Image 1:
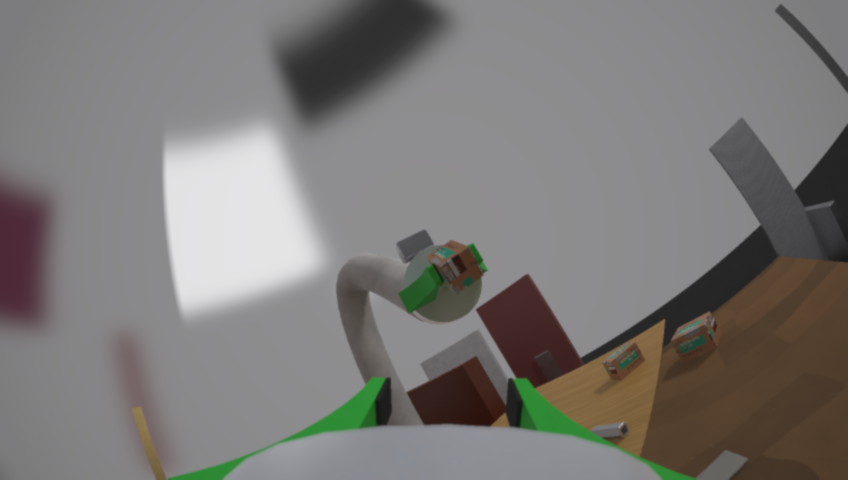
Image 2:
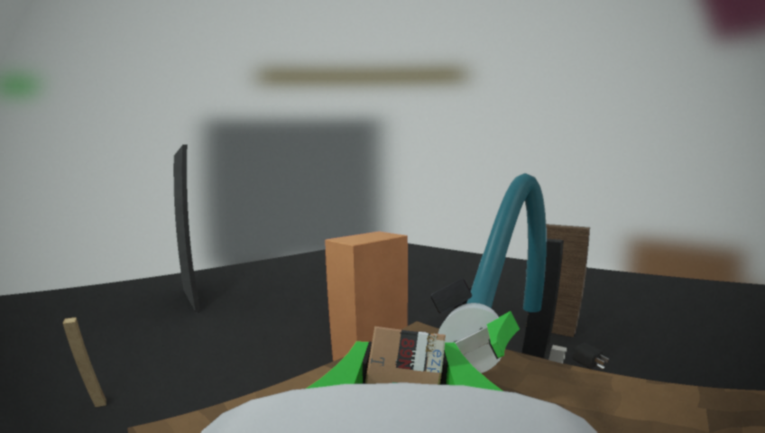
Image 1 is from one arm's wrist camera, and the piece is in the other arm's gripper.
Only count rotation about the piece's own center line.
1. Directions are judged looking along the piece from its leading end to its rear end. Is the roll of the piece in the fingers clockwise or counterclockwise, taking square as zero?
Counterclockwise
